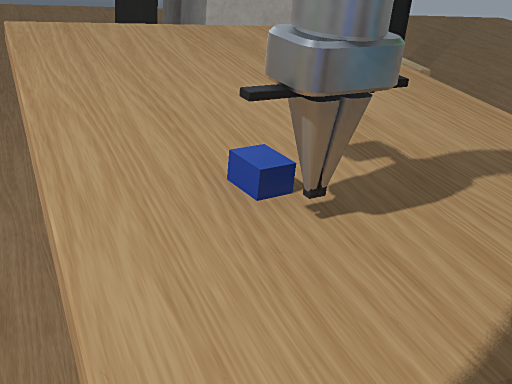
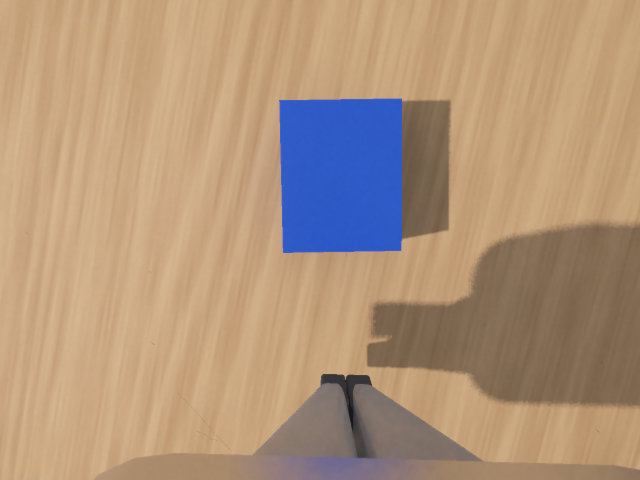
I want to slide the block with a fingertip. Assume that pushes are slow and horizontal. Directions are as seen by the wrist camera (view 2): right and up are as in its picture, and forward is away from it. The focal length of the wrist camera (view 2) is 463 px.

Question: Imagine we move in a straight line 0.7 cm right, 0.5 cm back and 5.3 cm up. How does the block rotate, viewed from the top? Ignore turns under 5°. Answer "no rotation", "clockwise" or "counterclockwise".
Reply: counterclockwise

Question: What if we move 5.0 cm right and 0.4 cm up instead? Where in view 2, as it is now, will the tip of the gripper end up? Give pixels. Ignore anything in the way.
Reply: (509, 375)

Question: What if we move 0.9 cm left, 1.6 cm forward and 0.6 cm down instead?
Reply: (316, 388)
